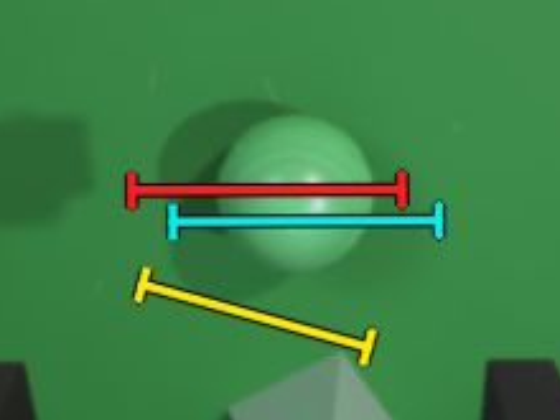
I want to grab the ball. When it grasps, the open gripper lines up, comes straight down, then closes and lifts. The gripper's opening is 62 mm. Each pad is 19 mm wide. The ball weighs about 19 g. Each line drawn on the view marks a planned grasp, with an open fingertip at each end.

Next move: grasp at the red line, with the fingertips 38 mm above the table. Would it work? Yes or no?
No
